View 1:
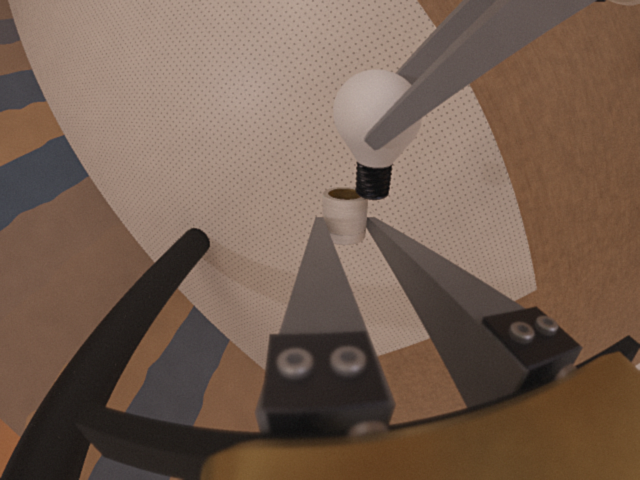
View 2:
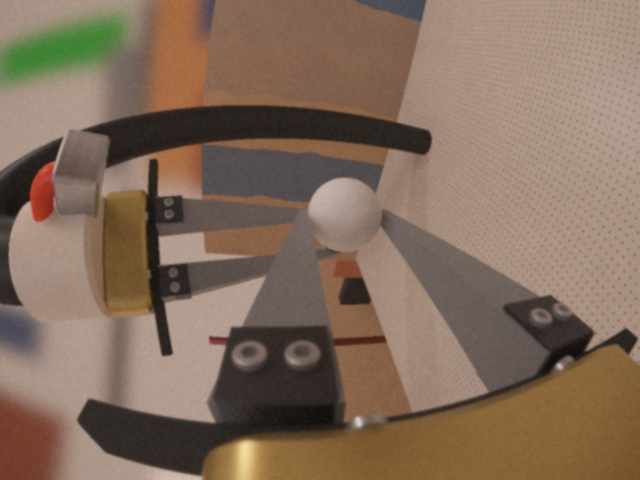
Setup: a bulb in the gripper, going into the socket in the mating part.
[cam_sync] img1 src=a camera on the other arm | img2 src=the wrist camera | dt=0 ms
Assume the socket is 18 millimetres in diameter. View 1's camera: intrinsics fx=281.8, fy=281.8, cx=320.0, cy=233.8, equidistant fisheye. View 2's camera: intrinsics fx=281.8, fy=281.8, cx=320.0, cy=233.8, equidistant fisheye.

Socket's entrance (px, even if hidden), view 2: (344, 224)
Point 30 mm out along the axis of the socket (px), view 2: (361, 205)
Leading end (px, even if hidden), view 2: (335, 240)
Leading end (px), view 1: (372, 191)
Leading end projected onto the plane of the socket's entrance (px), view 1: (371, 200)
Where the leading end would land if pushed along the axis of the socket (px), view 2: (333, 242)
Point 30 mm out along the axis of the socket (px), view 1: (346, 135)
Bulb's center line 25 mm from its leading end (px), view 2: (341, 225)
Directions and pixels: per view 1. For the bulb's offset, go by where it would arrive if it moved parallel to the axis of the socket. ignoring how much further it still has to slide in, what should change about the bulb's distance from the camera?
make it farther
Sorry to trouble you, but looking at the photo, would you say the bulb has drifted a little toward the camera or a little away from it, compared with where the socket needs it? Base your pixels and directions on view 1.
toward
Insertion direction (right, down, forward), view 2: [-0.26, 0.35, 0.90]
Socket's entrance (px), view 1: (345, 193)
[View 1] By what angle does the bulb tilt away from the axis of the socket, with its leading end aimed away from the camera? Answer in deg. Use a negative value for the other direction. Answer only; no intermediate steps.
11
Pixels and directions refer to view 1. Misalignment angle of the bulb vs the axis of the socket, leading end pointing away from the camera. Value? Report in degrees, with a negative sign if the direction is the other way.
11
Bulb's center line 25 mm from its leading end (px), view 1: (375, 143)
